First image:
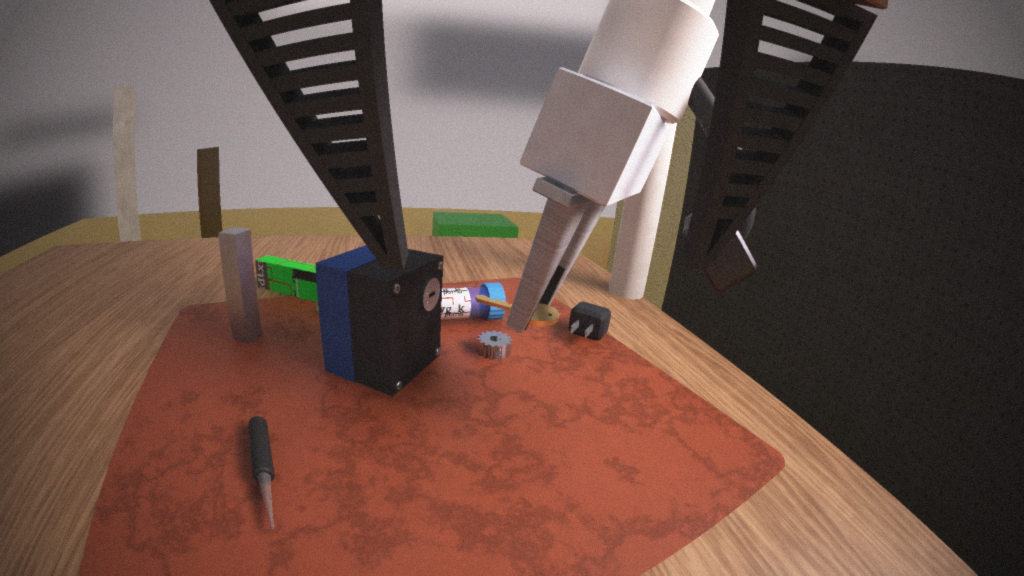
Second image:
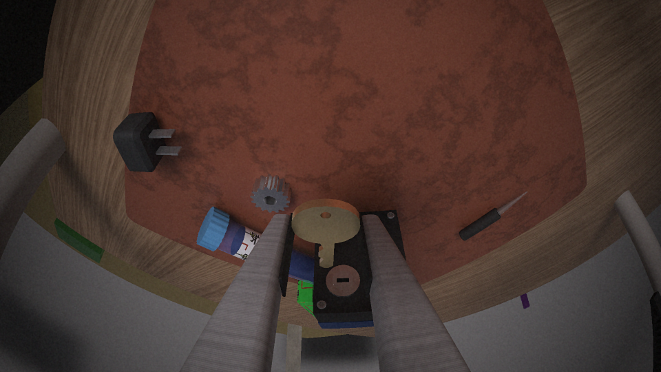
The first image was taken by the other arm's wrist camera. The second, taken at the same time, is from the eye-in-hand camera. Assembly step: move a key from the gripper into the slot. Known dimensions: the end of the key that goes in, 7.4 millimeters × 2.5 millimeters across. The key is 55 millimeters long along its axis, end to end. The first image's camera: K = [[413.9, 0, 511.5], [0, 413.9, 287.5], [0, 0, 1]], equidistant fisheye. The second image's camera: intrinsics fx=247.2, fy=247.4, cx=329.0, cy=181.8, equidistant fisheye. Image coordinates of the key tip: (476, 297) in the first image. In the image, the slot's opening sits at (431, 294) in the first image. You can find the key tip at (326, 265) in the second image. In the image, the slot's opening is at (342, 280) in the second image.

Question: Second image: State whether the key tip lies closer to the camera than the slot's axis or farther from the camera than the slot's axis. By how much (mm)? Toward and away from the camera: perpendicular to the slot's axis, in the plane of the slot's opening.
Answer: closer, 0.5 mm

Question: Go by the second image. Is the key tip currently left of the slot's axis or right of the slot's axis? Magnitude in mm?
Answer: left, 8.2 mm
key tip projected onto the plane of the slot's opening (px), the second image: (330, 282)

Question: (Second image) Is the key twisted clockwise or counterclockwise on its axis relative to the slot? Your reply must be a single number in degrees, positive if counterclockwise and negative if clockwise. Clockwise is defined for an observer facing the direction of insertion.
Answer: 0.0

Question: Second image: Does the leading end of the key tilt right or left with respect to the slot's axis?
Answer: left
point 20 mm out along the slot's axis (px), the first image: (459, 301)
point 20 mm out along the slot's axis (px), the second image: (341, 268)
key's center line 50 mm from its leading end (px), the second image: (325, 210)
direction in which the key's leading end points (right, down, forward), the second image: [-0.01, 0.68, 0.73]
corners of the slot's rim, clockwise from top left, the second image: (336, 278), (348, 277), (349, 281), (336, 282)
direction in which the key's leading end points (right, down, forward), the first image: [-0.90, -0.23, 0.37]
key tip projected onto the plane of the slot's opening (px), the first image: (438, 288)

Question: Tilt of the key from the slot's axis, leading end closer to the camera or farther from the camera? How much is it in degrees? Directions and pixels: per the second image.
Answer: farther, 0.7°

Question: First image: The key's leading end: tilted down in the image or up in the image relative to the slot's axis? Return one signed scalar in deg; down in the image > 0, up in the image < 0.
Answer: -2.0

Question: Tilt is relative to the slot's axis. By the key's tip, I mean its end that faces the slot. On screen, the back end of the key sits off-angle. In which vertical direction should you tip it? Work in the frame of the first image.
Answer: Up
